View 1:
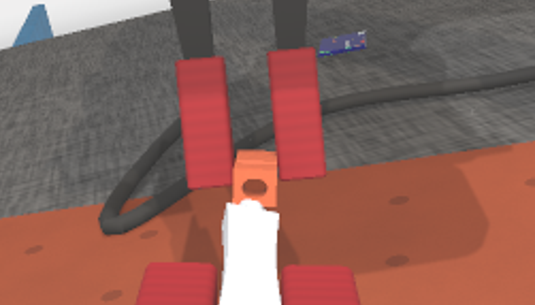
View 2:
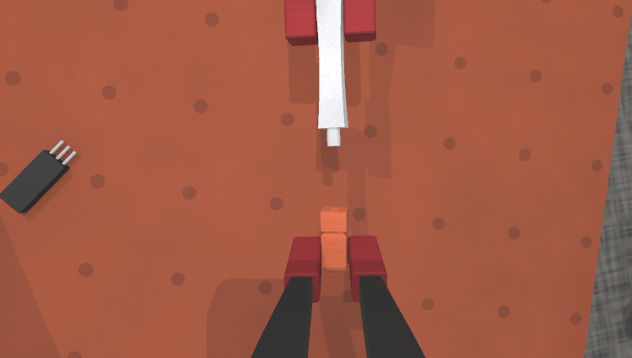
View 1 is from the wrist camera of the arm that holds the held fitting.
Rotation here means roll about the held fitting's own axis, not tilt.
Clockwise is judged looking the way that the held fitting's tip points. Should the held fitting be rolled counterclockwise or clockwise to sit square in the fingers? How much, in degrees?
Counterclockwise, 11°
